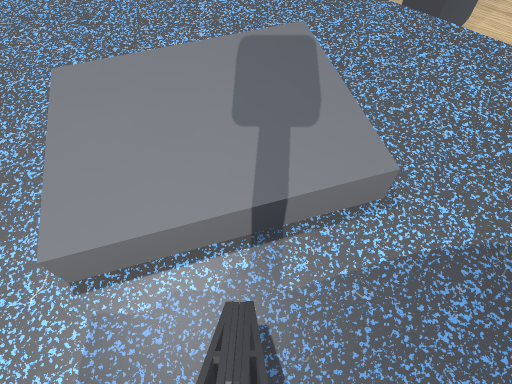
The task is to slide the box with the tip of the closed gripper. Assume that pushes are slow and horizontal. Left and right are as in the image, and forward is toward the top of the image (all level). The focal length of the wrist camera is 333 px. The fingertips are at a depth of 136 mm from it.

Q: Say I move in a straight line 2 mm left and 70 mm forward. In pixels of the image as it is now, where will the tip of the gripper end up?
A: [240, 177]

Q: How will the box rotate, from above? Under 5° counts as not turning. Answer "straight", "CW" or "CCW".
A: CCW
